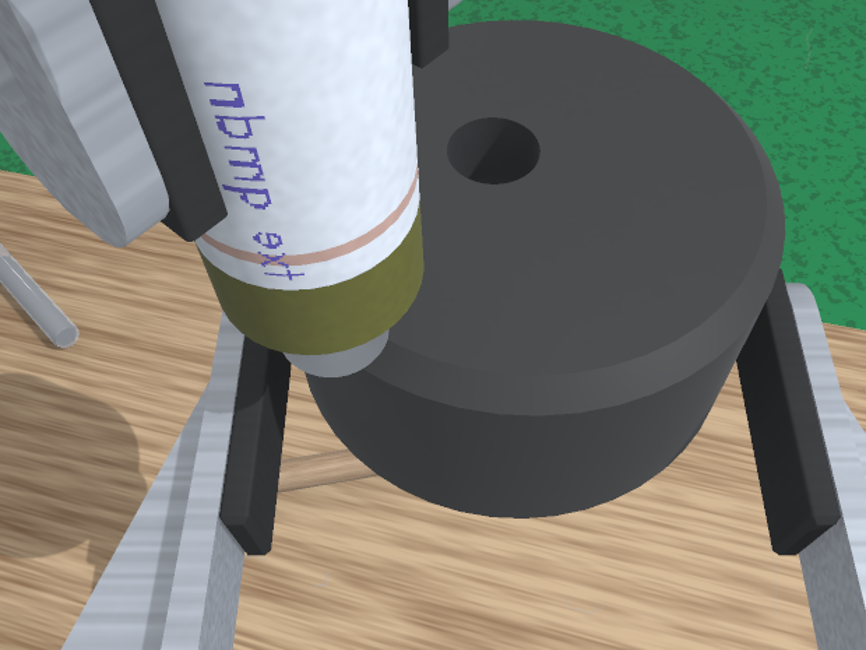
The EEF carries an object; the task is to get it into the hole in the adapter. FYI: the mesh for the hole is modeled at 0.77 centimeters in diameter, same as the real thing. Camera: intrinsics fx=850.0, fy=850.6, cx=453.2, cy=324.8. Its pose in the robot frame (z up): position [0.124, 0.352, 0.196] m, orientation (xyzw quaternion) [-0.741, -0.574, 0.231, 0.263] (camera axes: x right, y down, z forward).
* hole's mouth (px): [493, 149]
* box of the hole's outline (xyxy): [446, 117, 540, 184]
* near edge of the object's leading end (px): [334, 379]
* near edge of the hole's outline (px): [497, 184]
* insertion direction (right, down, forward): [0.01, 0.56, 0.83]
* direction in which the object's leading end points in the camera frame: [0.01, 0.56, 0.83]
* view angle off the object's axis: 34 deg
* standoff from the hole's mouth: 2 mm
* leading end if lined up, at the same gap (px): [494, 132]
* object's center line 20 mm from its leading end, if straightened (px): [283, 103]

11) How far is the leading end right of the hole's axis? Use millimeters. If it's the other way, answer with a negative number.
-13

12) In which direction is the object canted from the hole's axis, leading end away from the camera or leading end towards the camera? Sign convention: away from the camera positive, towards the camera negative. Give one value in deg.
0

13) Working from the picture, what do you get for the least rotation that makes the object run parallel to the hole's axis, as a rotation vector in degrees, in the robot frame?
[0, 0, 0]

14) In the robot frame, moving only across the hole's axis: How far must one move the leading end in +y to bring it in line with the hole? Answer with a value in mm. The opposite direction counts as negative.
16

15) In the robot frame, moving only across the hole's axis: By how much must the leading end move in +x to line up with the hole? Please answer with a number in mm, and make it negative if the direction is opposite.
-16

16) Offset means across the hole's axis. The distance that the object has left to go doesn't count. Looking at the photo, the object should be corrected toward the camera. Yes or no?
No

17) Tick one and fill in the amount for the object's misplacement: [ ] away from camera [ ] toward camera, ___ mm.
Toward camera, 18 mm

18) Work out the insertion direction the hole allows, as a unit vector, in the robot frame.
[-0.12, 0.00, -0.99]
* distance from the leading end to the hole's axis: 22 mm
